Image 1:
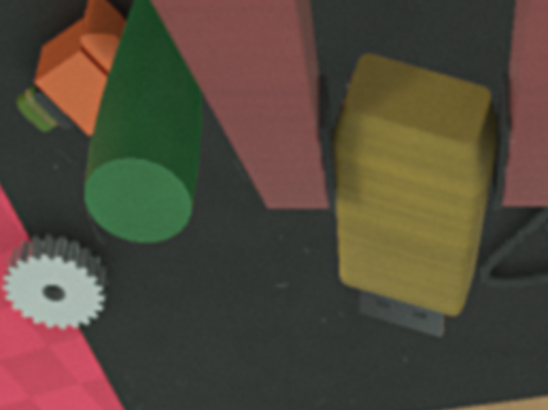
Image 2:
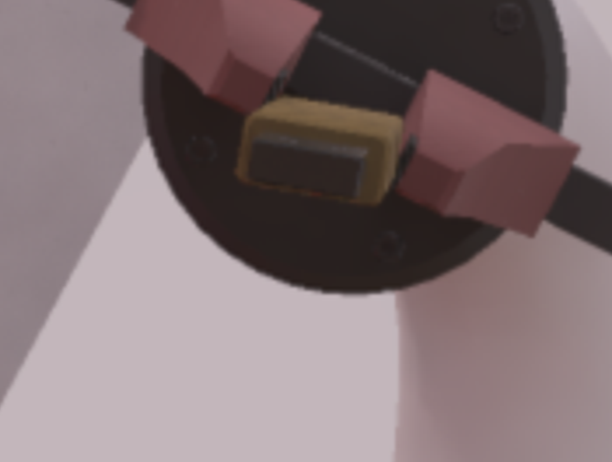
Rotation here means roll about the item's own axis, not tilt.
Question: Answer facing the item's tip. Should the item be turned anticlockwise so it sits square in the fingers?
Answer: no

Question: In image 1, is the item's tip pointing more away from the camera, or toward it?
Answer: away
